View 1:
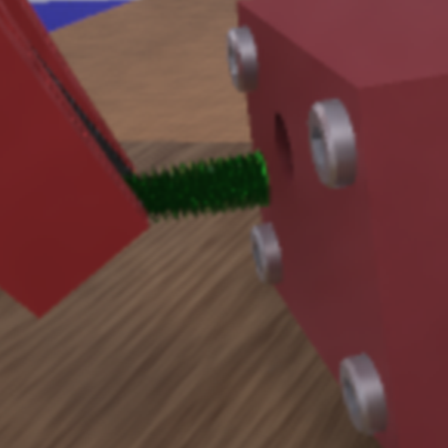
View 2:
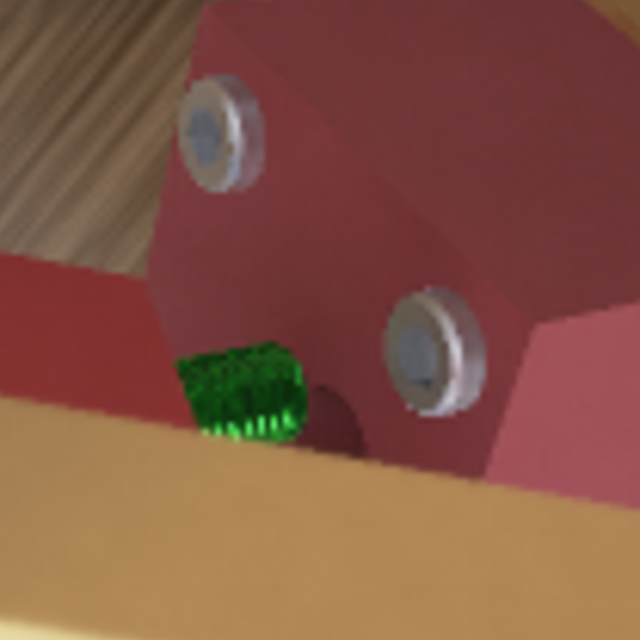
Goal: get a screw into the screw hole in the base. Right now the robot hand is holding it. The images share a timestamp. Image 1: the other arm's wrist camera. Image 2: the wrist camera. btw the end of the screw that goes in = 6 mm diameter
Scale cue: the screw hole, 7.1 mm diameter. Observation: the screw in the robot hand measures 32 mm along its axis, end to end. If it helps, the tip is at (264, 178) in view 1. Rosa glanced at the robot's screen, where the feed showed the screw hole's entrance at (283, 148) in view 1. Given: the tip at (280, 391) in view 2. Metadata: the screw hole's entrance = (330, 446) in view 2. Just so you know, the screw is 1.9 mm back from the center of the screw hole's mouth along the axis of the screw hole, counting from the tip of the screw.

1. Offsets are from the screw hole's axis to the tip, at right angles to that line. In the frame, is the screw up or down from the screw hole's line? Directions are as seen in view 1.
It's down from the line in the frame.
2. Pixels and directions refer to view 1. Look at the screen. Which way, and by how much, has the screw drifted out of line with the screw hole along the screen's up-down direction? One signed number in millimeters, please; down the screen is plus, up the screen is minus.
+2.6 mm
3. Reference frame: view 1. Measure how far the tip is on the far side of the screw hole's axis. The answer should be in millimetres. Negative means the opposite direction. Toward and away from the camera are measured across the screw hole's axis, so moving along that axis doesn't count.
2.9
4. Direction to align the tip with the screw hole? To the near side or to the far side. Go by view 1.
Near side
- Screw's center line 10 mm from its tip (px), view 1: (166, 193)
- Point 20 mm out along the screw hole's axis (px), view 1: (81, 182)
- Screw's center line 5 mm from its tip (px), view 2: (210, 405)
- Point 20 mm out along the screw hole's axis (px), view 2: (33, 516)
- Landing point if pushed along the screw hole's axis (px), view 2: (306, 386)
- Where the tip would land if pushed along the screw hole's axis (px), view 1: (282, 175)
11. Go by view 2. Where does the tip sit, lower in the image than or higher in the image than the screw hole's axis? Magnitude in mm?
Higher, 3.7 mm
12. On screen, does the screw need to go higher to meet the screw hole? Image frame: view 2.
No
